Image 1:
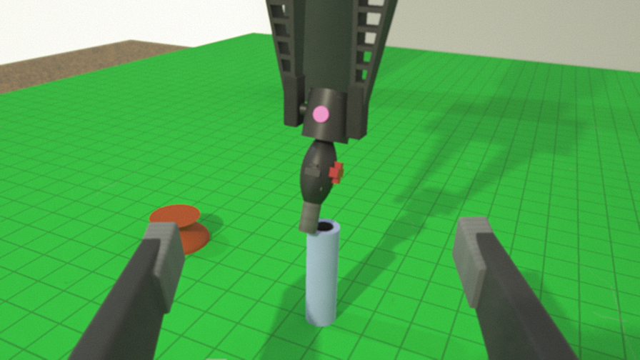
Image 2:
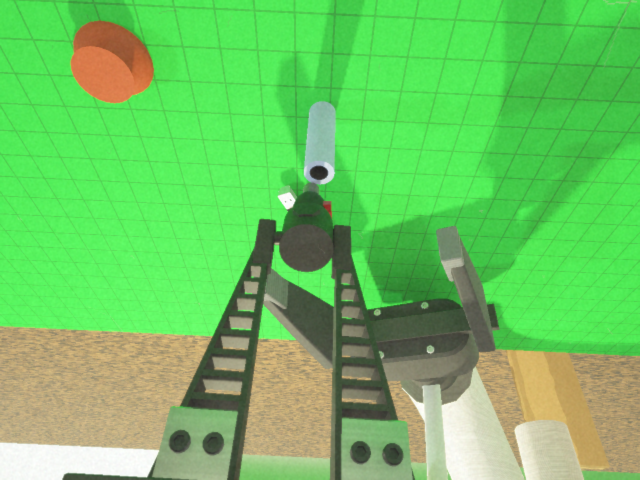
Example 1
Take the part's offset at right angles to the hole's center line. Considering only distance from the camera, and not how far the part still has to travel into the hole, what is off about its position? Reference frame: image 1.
It is too close to the camera

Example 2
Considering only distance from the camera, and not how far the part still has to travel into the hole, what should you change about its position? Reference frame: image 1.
Move it farther from the camera

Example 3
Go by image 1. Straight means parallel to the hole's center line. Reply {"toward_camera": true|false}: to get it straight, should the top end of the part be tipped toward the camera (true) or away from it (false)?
{"toward_camera": true}

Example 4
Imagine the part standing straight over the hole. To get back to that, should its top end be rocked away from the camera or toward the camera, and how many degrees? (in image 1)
Toward the camera, 20 degrees.

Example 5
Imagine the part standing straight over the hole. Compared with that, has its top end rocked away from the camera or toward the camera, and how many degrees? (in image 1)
Away from the camera, 20 degrees.

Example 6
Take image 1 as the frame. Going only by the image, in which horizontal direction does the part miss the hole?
Leftward

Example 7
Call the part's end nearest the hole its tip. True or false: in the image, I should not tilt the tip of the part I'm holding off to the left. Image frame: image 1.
True

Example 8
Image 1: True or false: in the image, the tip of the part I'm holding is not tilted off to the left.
False

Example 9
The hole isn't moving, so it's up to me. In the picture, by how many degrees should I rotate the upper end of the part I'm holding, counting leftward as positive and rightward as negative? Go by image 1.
9°
